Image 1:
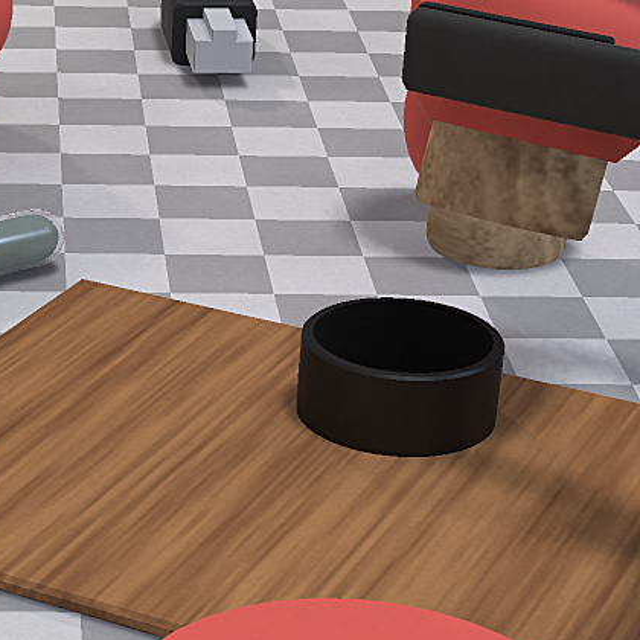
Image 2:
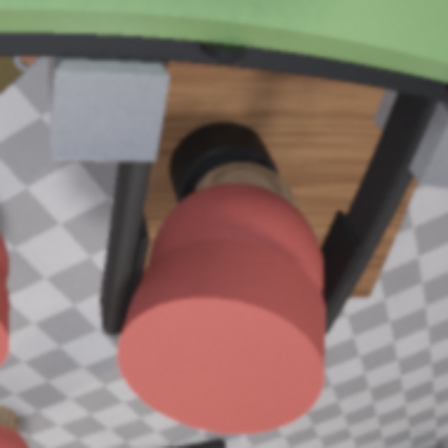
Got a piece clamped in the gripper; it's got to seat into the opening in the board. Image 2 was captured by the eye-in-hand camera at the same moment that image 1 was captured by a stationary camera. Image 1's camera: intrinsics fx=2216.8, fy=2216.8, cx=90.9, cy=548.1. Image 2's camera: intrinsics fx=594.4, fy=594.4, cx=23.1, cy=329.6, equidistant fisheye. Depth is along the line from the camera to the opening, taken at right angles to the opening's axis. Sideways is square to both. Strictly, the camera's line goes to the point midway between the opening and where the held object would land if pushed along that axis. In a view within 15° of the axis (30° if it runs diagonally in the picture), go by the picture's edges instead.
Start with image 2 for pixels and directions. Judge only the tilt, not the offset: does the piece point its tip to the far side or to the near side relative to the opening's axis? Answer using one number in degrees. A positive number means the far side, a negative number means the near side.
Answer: 11
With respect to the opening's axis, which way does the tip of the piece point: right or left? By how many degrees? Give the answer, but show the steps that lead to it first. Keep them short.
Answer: Tip at (244, 205)
30 mm back along its center line: (231, 301)
If it were straight, that would be at (284, 311)
The difference has a component of 46.4 px left
At about 5.35 px/mm, that's 46.4 / 5.35 = 8.7 mm
Its back end leans asin(8.7 / 30) = 17° that way, so its tip points right
So: 17 degrees right
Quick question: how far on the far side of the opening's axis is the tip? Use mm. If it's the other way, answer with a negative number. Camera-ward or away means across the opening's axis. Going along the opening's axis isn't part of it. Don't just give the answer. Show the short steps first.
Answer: Image 2: tip at (244, 205), opening at (229, 191)
Image 1: tip at (498, 220), opening at (403, 335)
Let g be the gap along the axis, d the offset away from image 2's camera, and s the offset to the right in image 2
s ≈ 2.2 mm
In image 2 it looks 3.9 mm out along the axis: 0.67 g + 0.74 d - 0.01 s = 3.9
In image 1 it looks 15.9 mm out along the axis: 0.92 g - 0.04 d - 0.39 s = 15.9
Solving: g = 17.7 mm, d = -10.8 mm
So: -10.8
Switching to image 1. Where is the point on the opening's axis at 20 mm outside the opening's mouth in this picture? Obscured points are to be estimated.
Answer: (416, 194)
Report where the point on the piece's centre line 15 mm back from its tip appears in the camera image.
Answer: (529, 106)
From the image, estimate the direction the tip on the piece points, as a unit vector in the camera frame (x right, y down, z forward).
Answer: [-0.22, 0.95, 0.21]
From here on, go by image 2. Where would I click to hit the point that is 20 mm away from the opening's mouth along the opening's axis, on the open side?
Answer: (250, 246)
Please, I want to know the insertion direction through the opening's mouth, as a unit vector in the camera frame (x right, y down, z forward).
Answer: [0.00, -0.79, 0.62]
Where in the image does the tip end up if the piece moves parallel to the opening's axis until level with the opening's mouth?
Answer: (225, 157)
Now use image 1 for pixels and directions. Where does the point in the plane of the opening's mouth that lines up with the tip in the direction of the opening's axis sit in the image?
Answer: (483, 346)
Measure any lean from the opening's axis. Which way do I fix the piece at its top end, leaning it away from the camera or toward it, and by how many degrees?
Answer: Toward the camera, 18°
